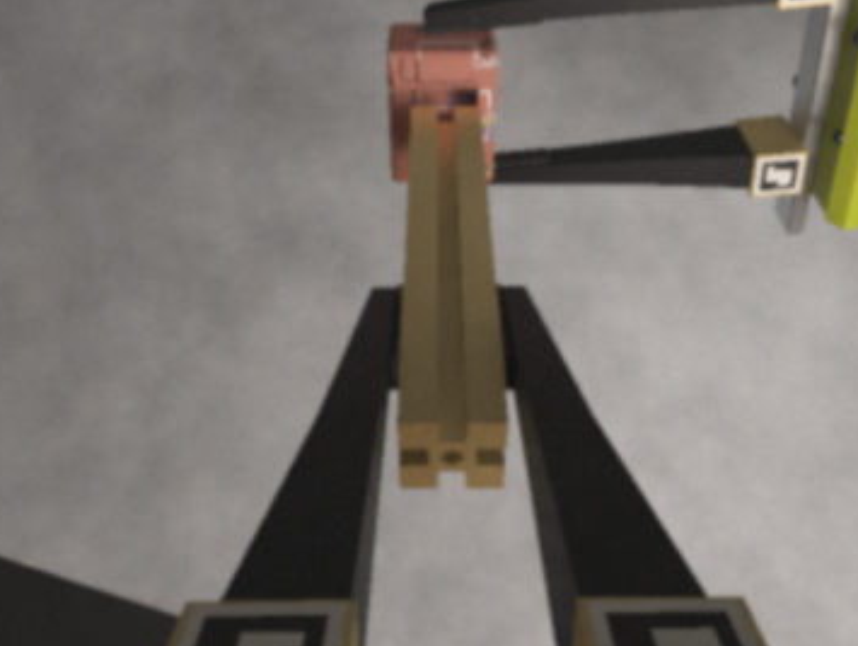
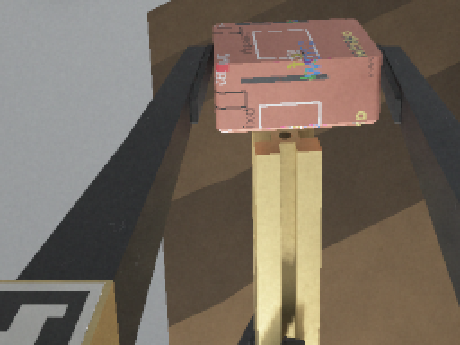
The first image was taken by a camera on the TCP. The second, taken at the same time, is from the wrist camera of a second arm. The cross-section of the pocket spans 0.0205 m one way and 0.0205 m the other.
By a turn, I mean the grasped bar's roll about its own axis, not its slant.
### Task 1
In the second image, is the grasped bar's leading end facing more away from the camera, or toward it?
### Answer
toward
